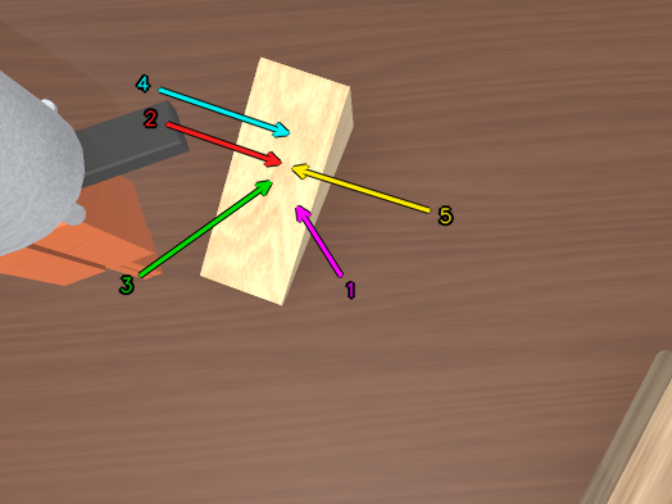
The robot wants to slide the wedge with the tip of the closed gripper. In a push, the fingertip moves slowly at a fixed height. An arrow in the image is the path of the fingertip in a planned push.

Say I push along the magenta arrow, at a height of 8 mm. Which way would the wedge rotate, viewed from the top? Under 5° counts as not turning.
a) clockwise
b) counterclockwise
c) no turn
a
